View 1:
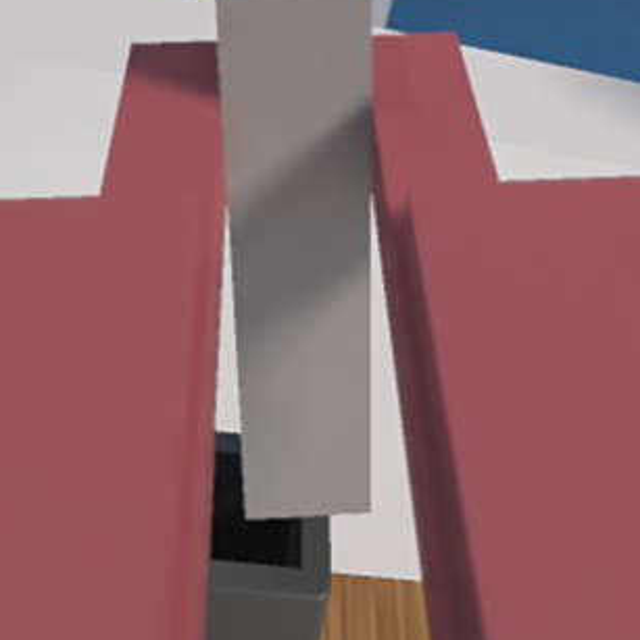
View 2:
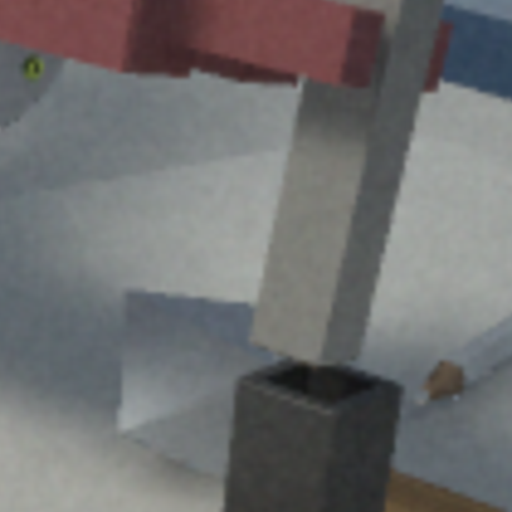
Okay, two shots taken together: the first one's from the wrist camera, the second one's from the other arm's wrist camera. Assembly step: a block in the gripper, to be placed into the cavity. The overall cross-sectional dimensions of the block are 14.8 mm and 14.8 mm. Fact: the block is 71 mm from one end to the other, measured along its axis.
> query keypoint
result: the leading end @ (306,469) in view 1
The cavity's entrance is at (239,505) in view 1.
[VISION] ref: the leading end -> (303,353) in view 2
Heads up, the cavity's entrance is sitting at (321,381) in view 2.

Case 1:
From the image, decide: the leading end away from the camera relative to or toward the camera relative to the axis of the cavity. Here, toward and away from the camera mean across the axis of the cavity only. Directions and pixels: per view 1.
away

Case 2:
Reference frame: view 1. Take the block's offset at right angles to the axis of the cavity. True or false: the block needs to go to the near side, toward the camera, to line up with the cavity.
True
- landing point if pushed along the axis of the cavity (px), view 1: (299,509)
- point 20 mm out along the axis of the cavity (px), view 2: (335,275)
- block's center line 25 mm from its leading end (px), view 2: (334,213)
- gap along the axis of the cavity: 7.2 mm
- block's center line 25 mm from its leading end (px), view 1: (302,312)

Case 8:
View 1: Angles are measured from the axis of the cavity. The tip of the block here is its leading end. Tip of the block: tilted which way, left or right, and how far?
9° to the right

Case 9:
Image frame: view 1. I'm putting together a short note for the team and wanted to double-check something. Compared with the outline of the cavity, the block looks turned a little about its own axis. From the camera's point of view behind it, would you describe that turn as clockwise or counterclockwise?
Counterclockwise

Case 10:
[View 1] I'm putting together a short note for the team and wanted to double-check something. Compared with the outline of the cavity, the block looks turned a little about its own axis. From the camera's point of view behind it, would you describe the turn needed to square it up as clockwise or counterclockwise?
Clockwise

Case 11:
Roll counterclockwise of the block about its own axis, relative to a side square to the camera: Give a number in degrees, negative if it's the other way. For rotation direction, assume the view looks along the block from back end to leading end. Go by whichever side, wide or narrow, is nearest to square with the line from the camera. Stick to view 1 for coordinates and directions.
0
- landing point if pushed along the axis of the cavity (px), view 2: (298,391)

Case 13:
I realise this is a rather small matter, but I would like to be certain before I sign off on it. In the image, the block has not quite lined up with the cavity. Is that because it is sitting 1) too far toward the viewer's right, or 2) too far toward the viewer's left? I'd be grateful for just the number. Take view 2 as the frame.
2
